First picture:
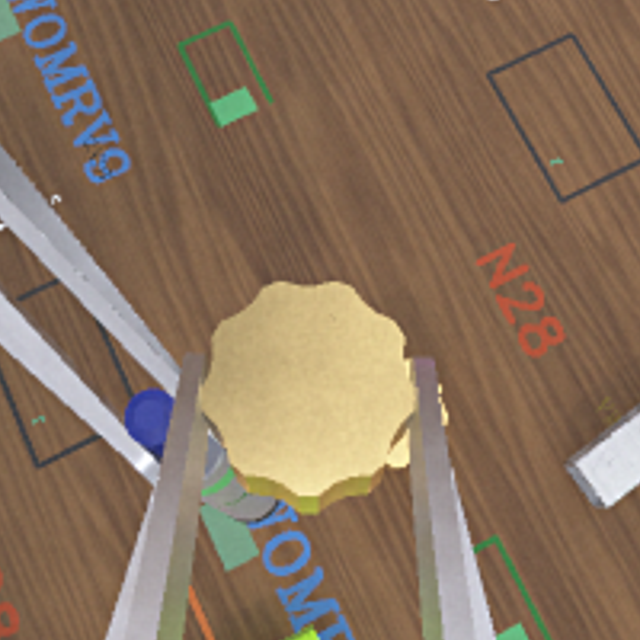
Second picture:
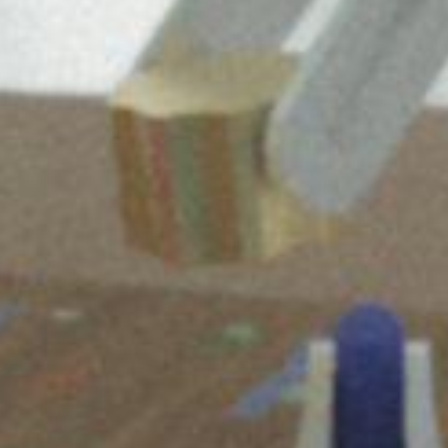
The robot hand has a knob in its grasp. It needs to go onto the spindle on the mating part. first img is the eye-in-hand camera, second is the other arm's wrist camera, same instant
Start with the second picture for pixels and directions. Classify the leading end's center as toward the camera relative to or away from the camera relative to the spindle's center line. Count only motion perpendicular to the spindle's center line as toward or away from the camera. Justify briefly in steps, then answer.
The second picture: leading end at (237, 222), spindle at (369, 311)
The first picture: leading end at (308, 410), spindle at (148, 415)
Let g be the gap along the axis, d the offset away from the second picture's camera, and s the offset to the right in the second picture
s ≈ -16.2 mm
In the second picture it looks 11.4 mm out along the axis: 0.89 g + 0.46 d + 0.03 s = 11.4
In the first picture it looks -19.4 mm out along the axis: 0.26 g - 0.96 d + 0.1 s = -19.4
Solving: g = 3.3 mm, d = 19.4 mm
Answer: Away
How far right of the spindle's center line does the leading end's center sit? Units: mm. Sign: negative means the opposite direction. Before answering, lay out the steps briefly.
Leading end at (237, 222), spindle at (369, 311)
Gap along the axis ≈ 3.2 mm
Pushed straight on, it lands at (238, 245)
Its miss has a component of 129.8 px left
Scale that way ≈ 8.0 px/mm
Offset = 129.8 / 8.0 = 16.2 mm
Answer: -16.2
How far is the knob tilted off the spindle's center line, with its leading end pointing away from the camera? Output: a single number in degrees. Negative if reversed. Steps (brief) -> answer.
If it were straight, the knob would be seen about 66° from end-on
It's seen about 69° from end-on
Its tail end leans 69 - 66 = 3° away from the camera, so its leading end points toward the camera
Answer: -3
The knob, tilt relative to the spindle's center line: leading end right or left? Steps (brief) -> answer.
Leading end at (237, 222)
10 mm back along its center line: (229, 149)
If it were straight, that would be at (235, 149)
The difference has a component of 6.6 px left
At about 7.77 px/mm, that's 6.6 / 7.77 = 0.8 mm
Its tail end leans asin(0.8 / 10) = 5° that way, so its leading end points right
Answer: Right
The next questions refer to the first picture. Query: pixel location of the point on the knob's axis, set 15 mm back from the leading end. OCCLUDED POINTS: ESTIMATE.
(308, 389)
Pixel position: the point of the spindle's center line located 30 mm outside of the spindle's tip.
(100, 380)
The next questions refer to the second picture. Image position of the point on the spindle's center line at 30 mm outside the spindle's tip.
(369, 68)
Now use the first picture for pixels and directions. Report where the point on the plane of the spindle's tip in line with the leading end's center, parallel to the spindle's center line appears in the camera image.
(310, 413)
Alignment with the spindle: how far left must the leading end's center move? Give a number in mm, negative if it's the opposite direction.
+25.3
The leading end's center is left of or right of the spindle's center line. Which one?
Right
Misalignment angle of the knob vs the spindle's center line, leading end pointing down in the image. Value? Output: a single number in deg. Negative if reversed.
+2
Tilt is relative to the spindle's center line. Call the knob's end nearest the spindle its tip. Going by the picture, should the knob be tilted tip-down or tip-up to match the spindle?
tip-up
